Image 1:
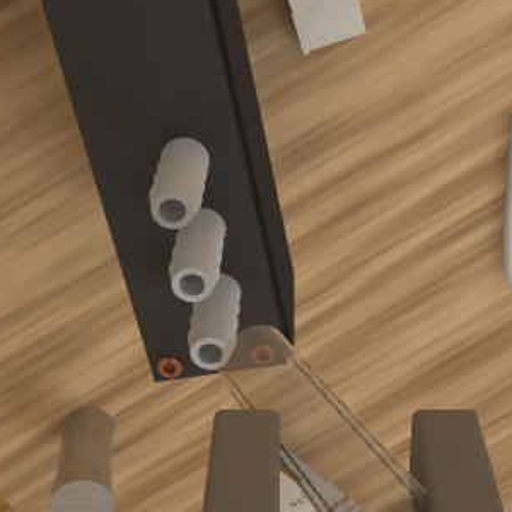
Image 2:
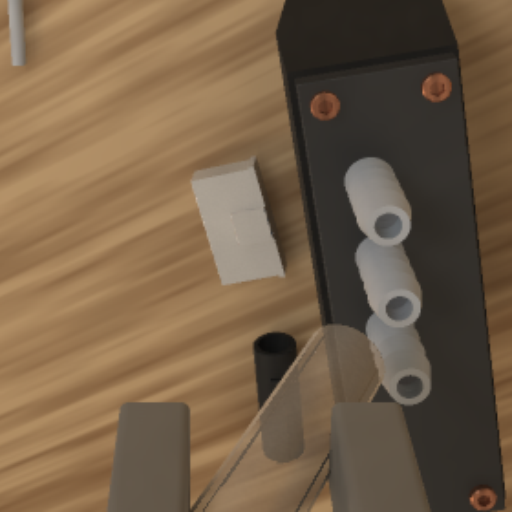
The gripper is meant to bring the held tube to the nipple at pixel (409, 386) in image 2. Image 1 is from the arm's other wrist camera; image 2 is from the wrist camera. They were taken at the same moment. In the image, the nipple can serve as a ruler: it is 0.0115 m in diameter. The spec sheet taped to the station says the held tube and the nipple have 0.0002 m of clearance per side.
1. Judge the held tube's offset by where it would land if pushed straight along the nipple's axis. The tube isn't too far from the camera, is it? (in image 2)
No, it isn't.
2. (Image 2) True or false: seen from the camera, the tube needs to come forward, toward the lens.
False
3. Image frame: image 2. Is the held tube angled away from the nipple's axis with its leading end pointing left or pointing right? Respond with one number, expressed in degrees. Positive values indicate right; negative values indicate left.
28
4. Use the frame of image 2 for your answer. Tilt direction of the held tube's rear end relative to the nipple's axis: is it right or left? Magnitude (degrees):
28° left
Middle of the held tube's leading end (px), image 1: (251, 358)
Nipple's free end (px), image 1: (172, 210)
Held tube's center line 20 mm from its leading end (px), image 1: (299, 415)
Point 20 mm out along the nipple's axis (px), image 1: (159, 264)
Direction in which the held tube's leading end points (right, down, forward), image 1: [-0.47, -0.28, 0.84]
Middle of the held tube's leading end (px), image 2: (346, 358)
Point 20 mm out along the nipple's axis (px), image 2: (430, 447)
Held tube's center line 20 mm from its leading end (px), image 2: (304, 425)
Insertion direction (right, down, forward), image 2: [0.00, -0.28, 0.96]
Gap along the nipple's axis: 22.0 mm
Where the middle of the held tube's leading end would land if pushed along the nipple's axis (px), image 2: (332, 299)
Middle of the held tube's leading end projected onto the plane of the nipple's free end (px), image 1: (256, 292)
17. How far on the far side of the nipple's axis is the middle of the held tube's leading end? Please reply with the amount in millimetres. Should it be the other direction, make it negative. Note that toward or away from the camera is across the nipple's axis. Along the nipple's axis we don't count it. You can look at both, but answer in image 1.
17.8
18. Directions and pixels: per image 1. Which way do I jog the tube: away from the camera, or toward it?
toward
